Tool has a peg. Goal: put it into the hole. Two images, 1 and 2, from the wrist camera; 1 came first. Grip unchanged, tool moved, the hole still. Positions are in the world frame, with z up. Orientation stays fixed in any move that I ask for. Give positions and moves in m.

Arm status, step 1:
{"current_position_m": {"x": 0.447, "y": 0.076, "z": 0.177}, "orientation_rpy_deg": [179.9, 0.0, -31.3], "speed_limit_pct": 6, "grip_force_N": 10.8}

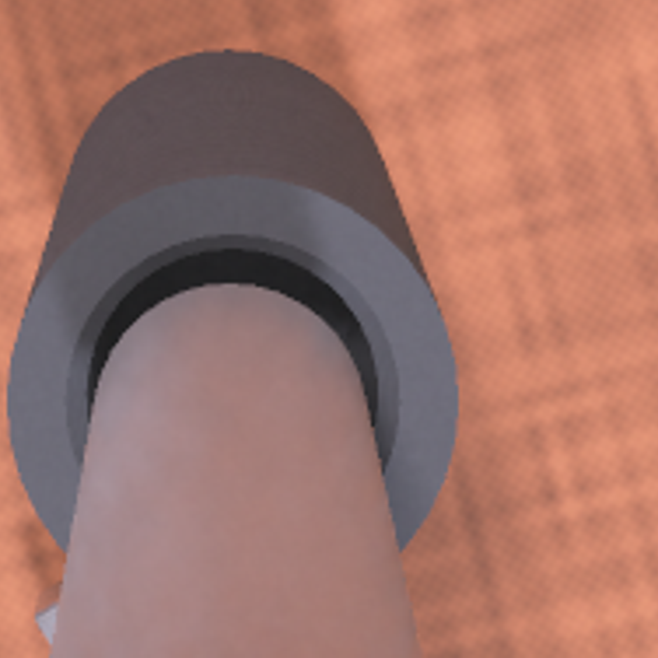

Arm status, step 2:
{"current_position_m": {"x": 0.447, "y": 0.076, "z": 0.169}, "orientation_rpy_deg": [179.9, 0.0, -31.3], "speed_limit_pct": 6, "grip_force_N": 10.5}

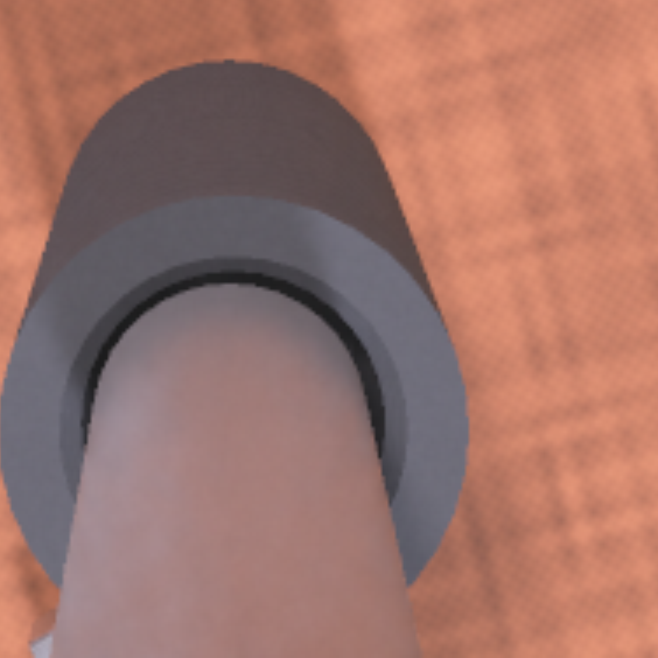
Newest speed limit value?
6%
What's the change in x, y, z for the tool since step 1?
{"x": 0.000, "y": 0.000, "z": -0.008}
